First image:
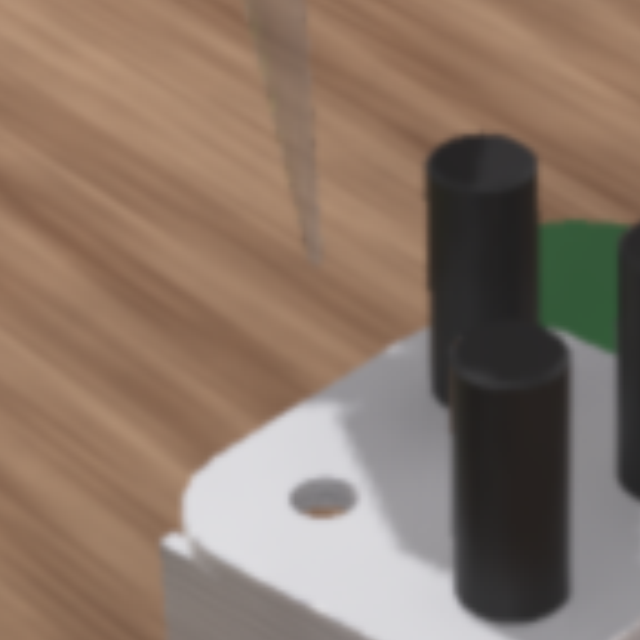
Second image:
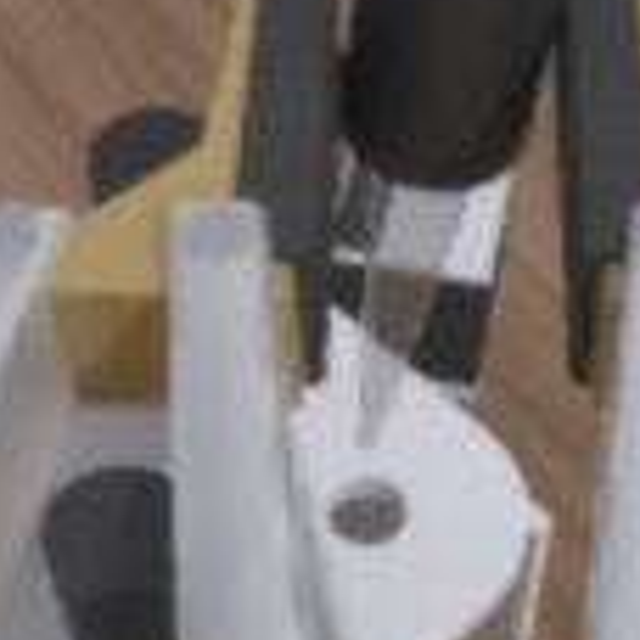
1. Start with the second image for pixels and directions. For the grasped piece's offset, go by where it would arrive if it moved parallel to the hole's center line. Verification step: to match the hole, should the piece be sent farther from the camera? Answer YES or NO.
YES

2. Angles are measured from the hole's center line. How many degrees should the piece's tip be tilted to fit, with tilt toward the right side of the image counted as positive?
6°

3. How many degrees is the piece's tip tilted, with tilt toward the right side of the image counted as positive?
-6°

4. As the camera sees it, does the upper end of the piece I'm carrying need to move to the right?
No
